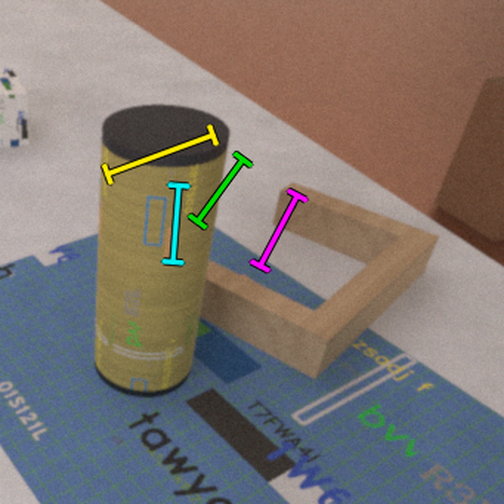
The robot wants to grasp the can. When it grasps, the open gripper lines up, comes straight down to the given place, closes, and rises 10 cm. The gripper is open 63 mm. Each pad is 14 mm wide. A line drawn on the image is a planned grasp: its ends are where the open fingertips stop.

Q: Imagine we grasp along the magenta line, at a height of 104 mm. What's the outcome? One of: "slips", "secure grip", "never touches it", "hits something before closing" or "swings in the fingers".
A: never touches it
